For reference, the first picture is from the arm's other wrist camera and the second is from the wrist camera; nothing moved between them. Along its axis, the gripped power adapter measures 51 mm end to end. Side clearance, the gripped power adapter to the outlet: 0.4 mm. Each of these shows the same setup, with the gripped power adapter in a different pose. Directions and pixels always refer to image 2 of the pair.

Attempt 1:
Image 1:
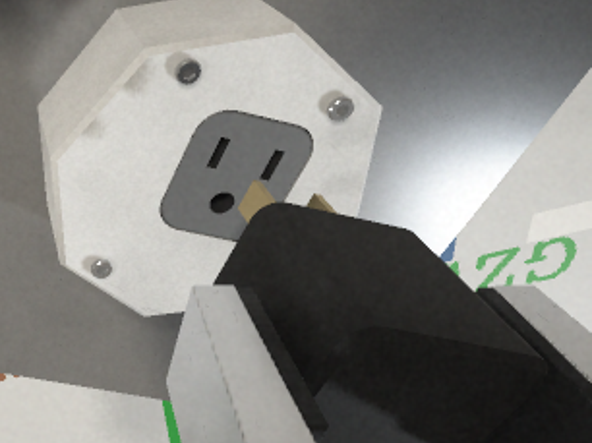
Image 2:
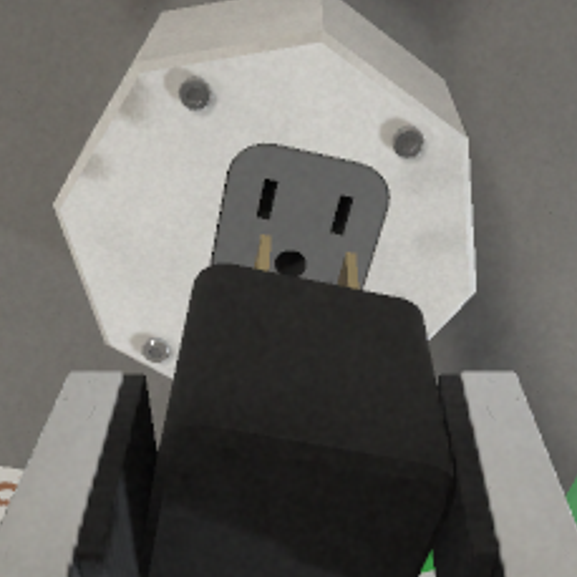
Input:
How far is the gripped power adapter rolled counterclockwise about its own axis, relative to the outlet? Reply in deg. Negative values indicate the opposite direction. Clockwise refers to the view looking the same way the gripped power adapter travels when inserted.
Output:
0
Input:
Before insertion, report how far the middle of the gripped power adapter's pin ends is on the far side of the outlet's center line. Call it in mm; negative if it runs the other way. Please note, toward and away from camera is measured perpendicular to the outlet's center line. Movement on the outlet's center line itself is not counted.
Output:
0
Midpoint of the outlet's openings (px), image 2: [297, 234]

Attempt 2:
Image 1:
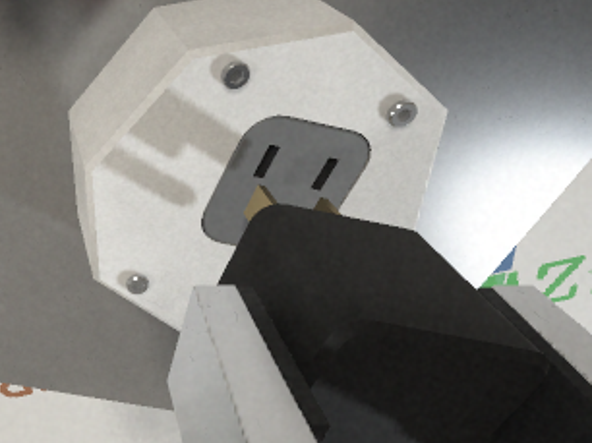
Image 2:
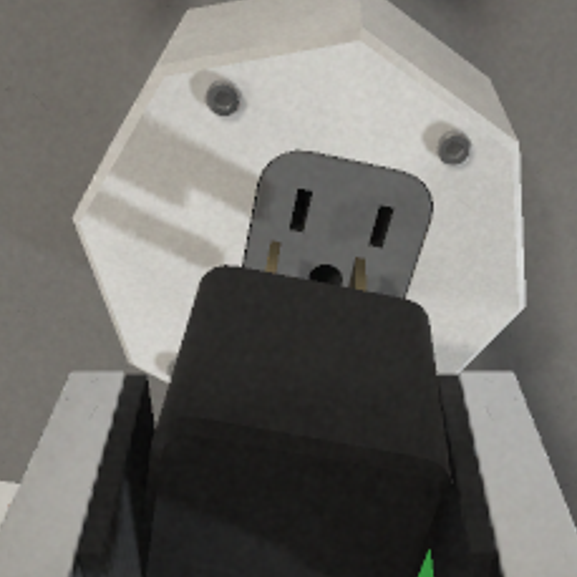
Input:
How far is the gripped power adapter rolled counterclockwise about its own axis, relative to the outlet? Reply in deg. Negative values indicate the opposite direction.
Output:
1
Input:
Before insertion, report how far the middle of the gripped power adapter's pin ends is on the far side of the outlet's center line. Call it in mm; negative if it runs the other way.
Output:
4
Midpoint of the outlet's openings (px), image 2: [333, 247]
